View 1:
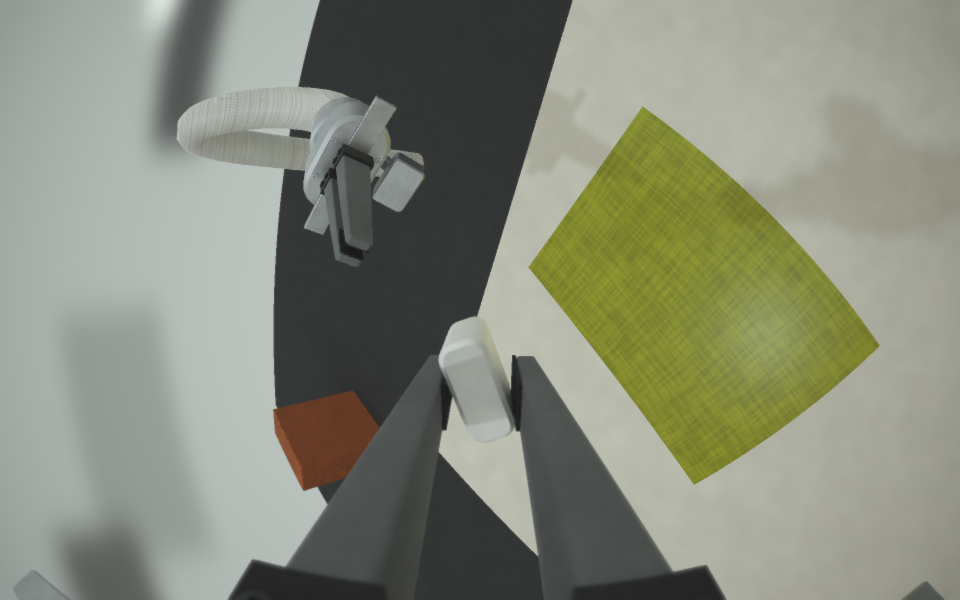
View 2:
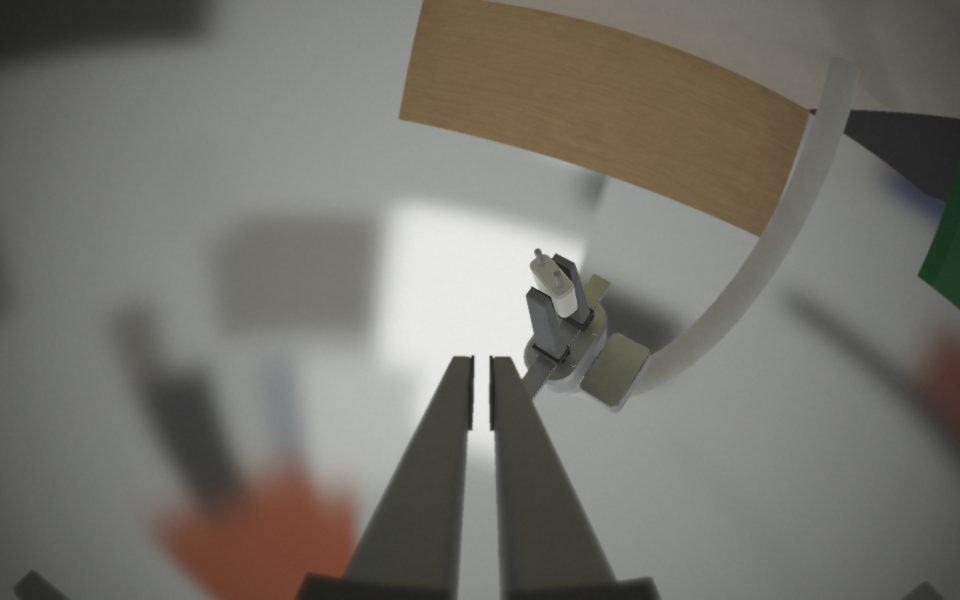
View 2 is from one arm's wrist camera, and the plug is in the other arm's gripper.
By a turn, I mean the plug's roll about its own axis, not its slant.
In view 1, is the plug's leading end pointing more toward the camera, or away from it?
Away
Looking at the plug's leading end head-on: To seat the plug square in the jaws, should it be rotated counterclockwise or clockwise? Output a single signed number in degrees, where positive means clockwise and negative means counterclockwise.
-21
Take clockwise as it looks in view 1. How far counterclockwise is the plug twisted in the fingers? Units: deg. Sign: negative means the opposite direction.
21
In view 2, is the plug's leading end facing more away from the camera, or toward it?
Toward
